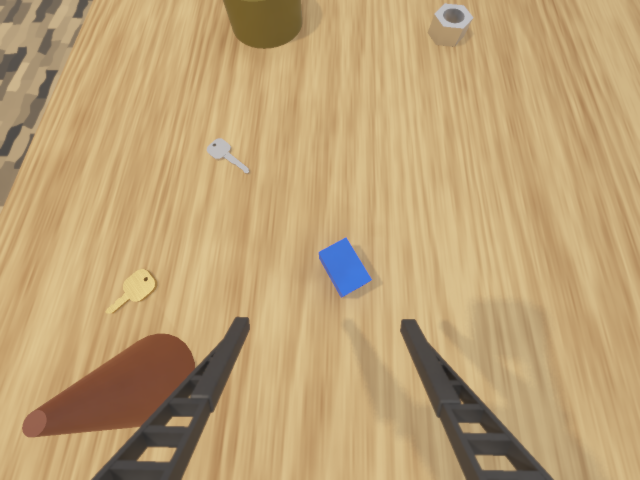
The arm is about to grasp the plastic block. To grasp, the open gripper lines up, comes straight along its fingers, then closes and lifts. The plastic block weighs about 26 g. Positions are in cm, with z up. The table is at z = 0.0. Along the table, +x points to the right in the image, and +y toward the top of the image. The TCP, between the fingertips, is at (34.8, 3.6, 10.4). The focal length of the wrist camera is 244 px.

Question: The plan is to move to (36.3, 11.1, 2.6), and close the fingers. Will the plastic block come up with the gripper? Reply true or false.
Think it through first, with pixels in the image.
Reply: Open fingertips: (300, 227) and (382, 227)
Their height above the table: 2.6 cm
Way in: clear.
Between the pads: nothing. They close 0.5 cm to the side of it.
Answer: false

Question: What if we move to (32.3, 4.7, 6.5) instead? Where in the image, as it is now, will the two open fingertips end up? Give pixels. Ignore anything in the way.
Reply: (229, 302) and (339, 303)
